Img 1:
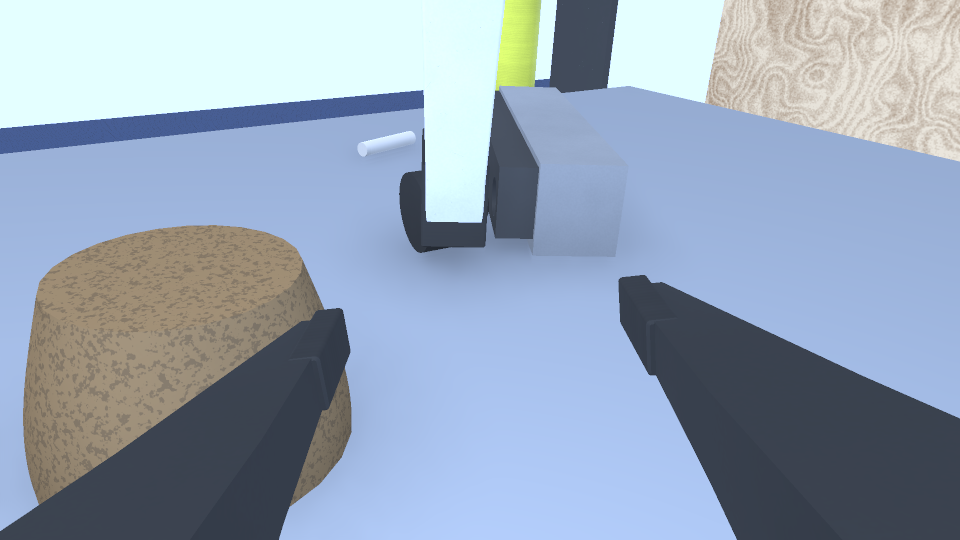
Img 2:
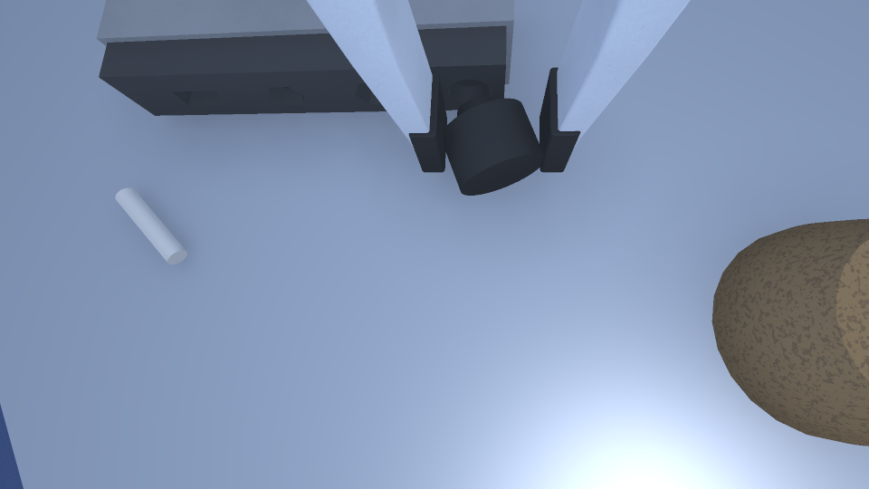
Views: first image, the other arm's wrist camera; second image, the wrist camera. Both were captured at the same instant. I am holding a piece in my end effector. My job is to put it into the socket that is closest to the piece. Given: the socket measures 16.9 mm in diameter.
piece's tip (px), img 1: [481, 201]
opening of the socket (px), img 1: [493, 196]
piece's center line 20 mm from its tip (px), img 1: [437, 209]
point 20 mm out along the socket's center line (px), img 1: [446, 195]
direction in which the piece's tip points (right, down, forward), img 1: [0.90, -0.19, 0.39]
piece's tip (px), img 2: [474, 106]
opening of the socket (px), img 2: [469, 92]
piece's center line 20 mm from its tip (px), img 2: [492, 151]
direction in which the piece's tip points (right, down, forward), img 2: [-0.32, -0.92, 0.21]
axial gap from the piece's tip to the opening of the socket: 5.4 mm
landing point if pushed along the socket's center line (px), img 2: [475, 94]
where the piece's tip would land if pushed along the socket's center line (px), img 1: [494, 201]
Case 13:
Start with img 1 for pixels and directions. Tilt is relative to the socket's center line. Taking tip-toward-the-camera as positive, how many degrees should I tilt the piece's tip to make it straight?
19.4 degrees
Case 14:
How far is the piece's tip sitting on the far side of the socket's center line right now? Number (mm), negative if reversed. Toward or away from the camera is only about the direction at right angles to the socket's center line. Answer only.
-1.5
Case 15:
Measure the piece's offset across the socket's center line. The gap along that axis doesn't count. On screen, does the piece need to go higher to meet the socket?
Yes
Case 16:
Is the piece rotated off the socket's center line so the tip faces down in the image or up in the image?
up
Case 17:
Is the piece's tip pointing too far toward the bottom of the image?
No
